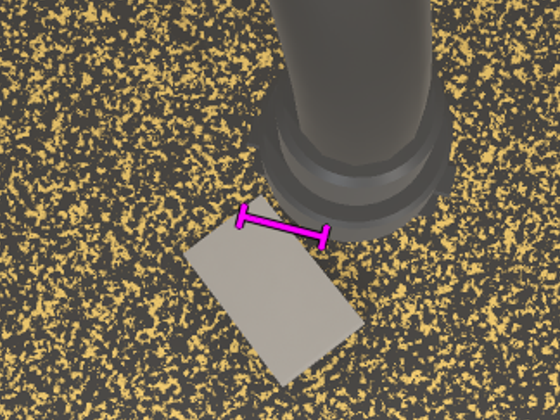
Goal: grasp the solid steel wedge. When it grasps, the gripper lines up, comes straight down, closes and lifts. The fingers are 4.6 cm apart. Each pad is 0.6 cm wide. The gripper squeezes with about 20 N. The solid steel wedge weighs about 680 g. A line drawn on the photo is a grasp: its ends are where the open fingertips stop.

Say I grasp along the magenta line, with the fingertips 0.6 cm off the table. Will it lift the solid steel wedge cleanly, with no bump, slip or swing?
No.
